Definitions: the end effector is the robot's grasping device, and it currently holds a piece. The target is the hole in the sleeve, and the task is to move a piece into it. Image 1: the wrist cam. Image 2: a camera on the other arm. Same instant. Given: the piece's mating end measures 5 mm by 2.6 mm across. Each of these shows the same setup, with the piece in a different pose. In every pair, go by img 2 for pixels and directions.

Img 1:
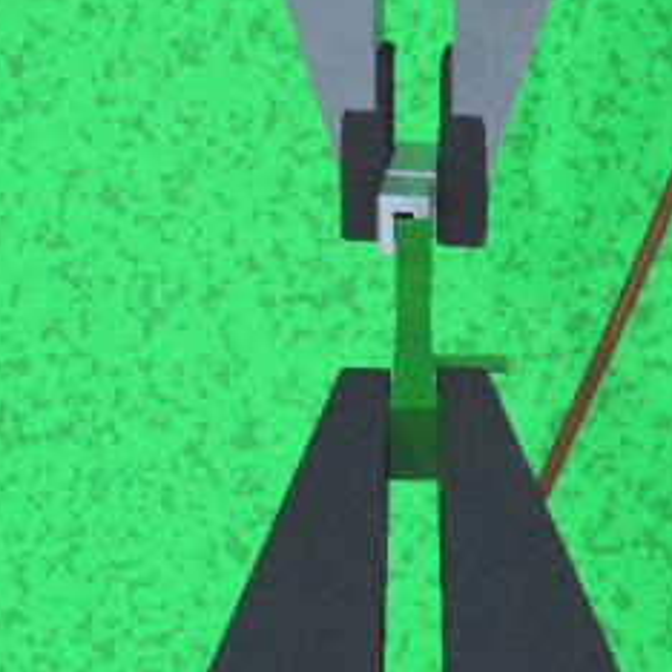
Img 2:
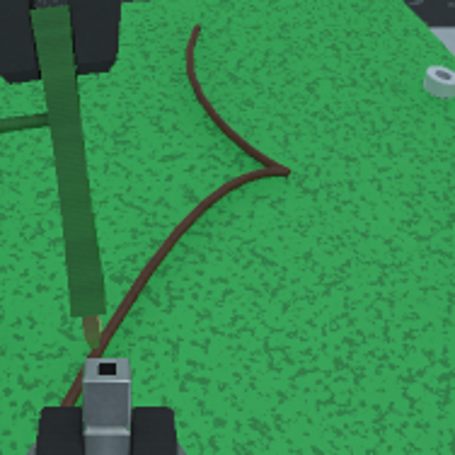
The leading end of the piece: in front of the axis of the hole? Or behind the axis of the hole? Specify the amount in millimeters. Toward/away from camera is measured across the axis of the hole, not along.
2 mm in front
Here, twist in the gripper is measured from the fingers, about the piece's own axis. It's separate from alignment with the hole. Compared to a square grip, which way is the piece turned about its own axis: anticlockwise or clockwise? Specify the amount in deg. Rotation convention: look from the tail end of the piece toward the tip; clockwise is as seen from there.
0°
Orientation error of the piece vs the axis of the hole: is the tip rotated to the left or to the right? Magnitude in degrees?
7° right
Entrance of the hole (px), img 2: [107, 368]

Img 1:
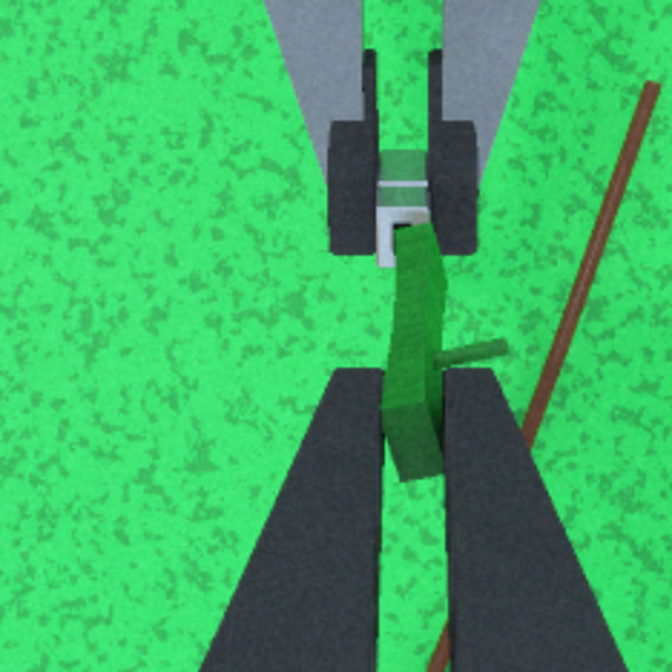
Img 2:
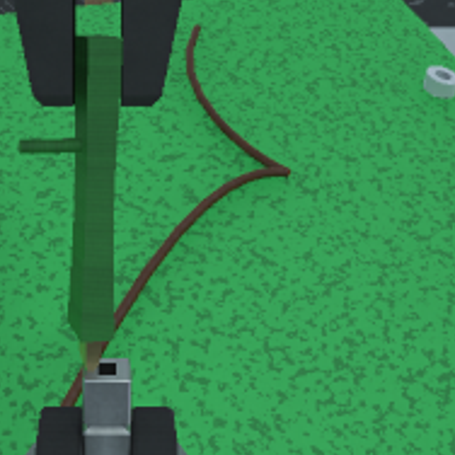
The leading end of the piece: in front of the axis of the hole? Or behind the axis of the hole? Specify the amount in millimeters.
1 mm in front
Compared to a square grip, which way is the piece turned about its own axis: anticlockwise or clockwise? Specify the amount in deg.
15° anticlockwise
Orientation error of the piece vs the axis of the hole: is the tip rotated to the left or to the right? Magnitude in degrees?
2° left
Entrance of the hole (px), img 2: [107, 368]
